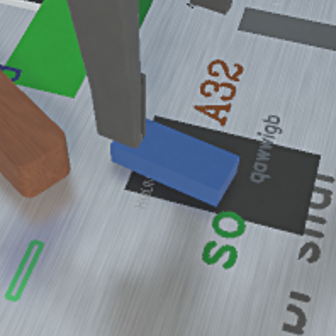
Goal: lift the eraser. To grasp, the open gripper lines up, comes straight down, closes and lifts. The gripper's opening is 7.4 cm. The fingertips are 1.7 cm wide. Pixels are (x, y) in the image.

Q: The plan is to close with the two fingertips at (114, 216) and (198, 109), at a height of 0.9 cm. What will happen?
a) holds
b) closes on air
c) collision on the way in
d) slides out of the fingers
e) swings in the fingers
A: a
